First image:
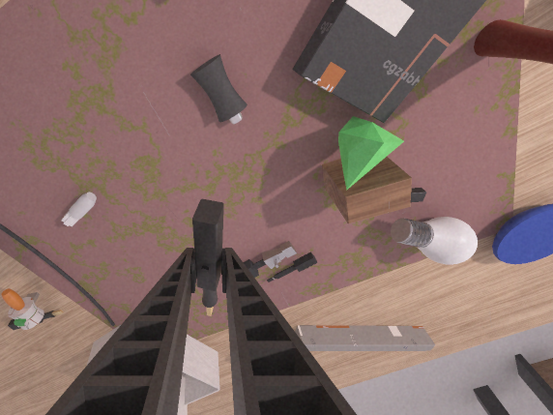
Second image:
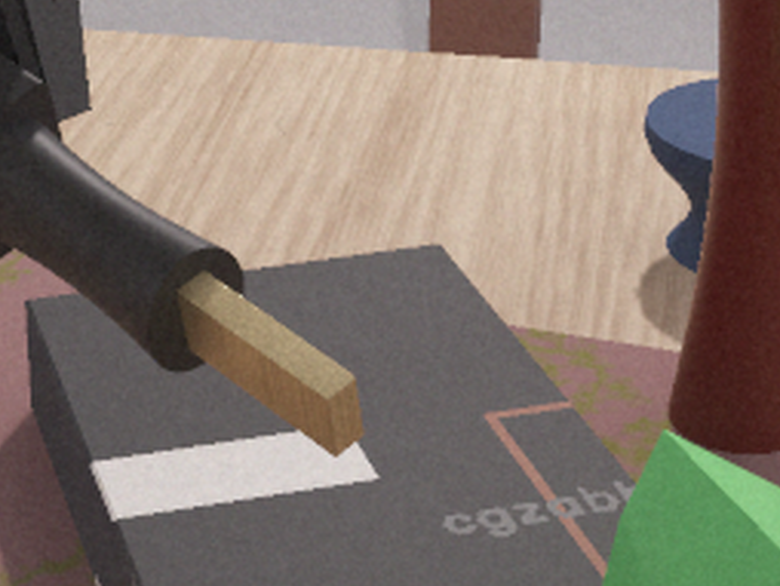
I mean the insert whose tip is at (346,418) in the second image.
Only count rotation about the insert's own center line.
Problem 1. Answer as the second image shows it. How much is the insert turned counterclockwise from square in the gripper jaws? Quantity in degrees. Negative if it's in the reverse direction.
15

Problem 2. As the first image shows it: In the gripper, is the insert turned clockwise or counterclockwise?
Clockwise
